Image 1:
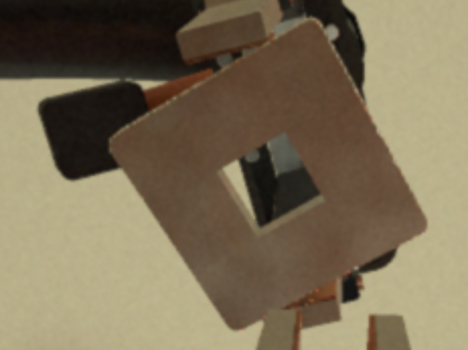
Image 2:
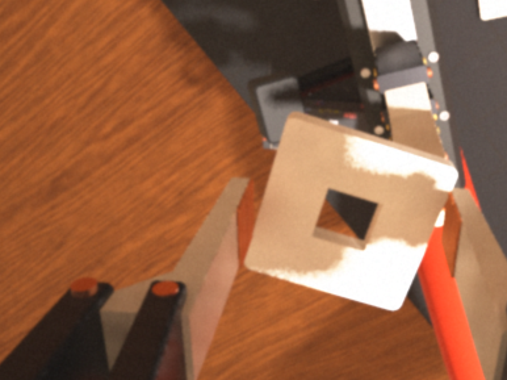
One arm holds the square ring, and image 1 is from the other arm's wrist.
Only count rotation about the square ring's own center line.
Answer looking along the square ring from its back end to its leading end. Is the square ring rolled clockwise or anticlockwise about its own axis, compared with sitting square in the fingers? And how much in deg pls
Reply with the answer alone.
16° clockwise
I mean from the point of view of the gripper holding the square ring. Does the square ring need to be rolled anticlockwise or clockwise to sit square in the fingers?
anticlockwise
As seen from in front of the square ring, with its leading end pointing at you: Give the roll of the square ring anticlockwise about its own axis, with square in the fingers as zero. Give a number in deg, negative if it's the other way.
16
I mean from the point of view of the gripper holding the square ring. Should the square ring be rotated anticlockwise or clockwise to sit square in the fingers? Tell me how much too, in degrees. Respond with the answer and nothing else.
16° anticlockwise
